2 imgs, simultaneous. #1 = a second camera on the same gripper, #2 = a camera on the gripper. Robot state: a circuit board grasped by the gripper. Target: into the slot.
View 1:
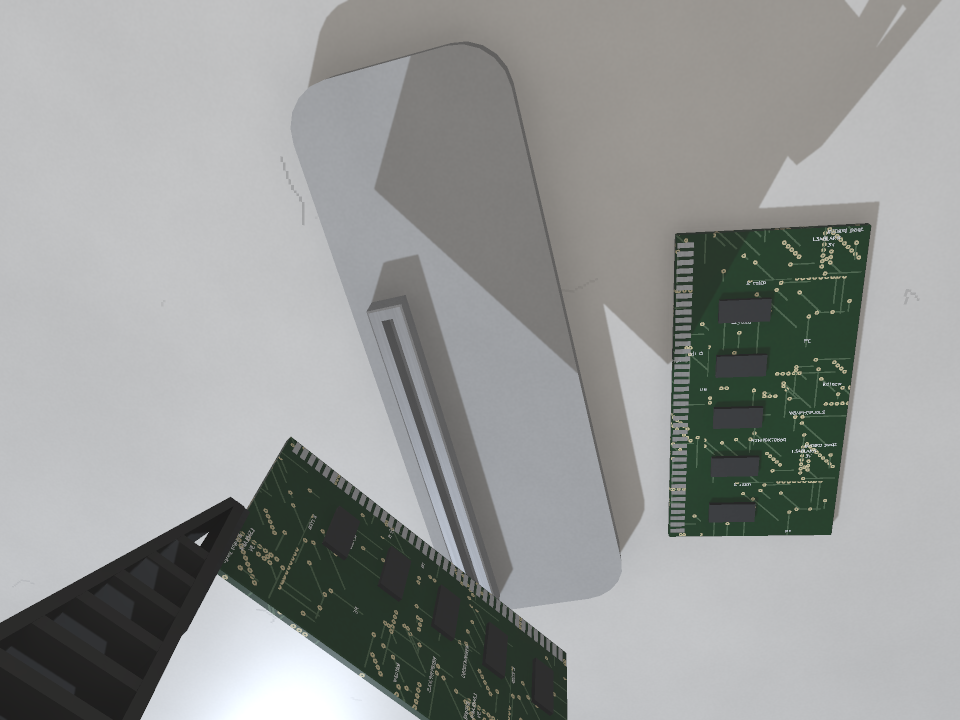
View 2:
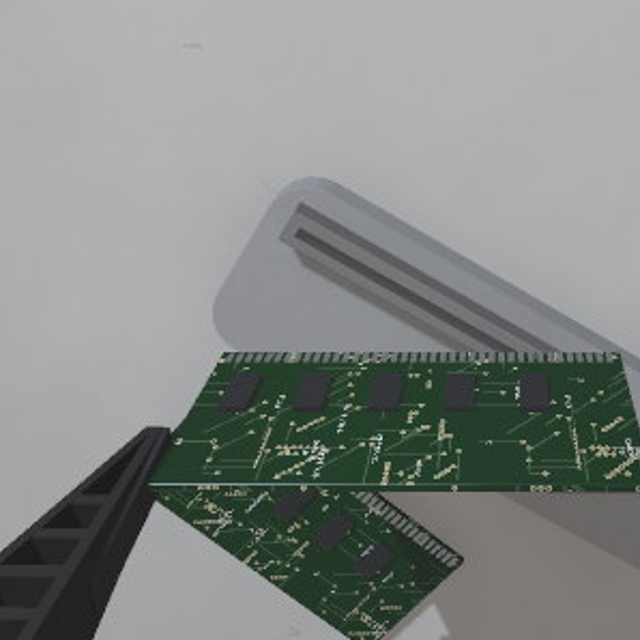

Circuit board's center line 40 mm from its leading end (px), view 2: (399, 482)
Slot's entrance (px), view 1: (437, 474)
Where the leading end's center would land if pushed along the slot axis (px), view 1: (445, 496)
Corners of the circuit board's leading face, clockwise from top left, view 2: (233, 351), (610, 351), (610, 358), (233, 358)

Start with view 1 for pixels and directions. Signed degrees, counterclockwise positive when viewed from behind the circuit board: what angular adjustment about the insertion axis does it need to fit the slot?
-33
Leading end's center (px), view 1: (433, 551)

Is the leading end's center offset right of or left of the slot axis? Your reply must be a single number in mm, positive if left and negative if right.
-3.1

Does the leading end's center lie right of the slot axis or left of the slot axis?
Right
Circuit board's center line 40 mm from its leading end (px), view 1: (402, 696)

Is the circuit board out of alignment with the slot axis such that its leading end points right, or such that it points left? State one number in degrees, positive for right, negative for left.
0

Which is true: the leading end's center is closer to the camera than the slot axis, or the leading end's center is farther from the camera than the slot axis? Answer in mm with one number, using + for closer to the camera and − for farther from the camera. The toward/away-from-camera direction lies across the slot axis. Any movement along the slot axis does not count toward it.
-6.0

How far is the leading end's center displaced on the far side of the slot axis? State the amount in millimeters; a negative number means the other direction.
+6.0
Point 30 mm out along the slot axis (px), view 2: (446, 394)
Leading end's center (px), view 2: (420, 355)
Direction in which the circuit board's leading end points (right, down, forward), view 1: [0.09, -0.43, 0.90]
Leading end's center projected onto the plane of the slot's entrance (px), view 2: (428, 307)
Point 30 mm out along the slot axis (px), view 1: (418, 553)
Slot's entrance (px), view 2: (453, 321)
